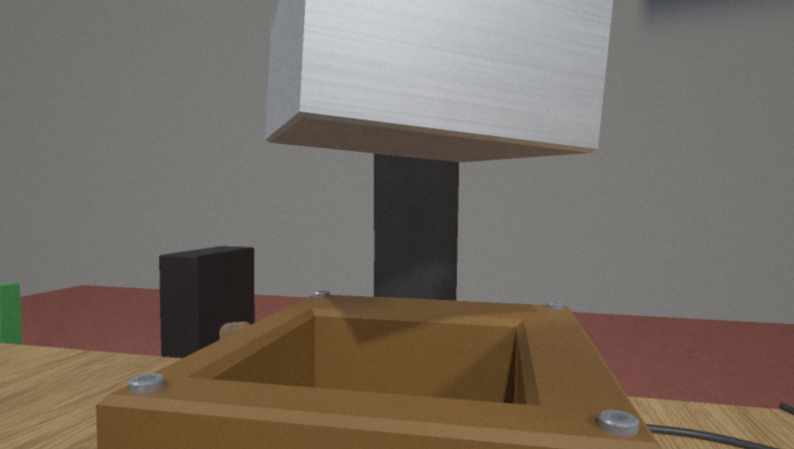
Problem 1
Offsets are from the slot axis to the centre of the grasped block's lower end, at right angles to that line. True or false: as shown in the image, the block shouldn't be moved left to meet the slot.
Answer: False

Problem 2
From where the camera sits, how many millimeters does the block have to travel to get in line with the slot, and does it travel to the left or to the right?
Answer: 3.3 mm, to the left

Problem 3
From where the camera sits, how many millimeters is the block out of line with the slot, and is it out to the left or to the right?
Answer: 3.3 mm, to the right

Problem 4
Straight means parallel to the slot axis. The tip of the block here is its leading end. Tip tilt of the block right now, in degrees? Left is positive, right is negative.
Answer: +3°

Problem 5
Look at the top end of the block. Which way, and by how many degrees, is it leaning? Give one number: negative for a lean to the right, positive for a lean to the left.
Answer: -3°

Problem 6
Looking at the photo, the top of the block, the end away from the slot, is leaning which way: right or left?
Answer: right

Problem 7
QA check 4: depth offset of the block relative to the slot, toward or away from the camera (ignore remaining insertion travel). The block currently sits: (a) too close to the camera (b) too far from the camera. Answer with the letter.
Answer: a
